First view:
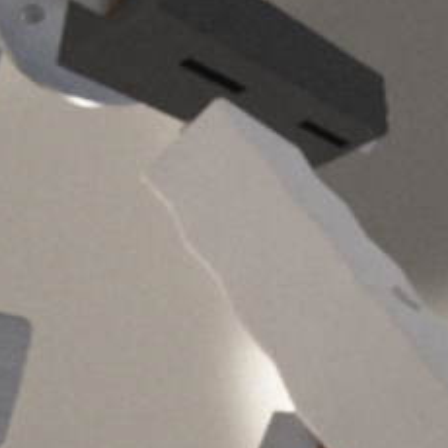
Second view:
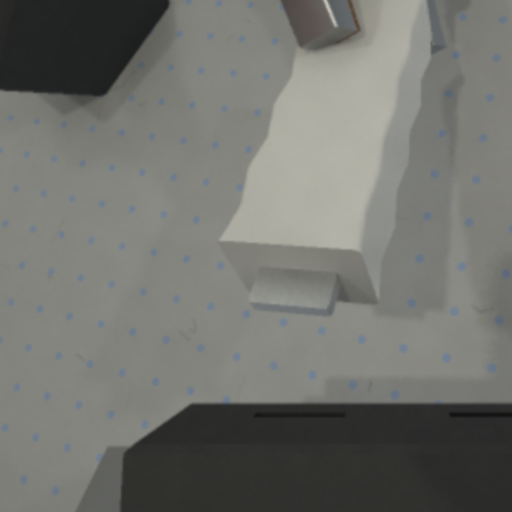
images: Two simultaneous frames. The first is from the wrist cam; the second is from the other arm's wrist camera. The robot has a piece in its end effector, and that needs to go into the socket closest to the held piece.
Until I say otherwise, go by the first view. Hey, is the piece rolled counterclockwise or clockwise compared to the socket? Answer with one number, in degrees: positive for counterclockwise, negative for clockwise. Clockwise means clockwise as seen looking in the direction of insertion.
-11
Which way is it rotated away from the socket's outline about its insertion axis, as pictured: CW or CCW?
CW
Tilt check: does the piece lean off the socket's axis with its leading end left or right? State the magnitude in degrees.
Left, 27°
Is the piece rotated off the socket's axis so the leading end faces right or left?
Left
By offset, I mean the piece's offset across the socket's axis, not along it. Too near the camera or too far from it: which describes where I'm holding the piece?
Too near the camera.
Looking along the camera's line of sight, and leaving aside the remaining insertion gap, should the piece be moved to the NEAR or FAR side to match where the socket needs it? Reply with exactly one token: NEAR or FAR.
FAR
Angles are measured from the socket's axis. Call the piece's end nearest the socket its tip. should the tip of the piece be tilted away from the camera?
no
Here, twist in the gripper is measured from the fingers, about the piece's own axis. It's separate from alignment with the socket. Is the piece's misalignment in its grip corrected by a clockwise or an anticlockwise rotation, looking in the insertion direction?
Clockwise
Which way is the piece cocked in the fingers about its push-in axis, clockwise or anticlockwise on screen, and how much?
anticlockwise, 26°
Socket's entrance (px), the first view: (214, 76)
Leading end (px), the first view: (208, 139)
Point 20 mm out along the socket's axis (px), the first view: (209, 171)
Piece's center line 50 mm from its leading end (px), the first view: (372, 354)
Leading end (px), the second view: (289, 309)
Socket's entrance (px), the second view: (299, 415)
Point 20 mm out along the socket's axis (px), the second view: (302, 282)
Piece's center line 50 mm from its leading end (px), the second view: (356, 90)
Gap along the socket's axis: 15.6 mm
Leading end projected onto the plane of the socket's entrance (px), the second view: (287, 411)
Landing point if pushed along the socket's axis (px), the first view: (212, 66)
